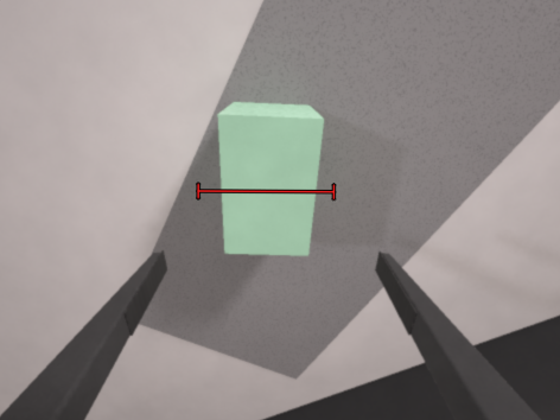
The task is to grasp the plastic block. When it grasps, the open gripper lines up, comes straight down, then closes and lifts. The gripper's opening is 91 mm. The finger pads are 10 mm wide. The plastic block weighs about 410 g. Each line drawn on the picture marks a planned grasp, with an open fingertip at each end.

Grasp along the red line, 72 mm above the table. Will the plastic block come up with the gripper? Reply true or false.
true
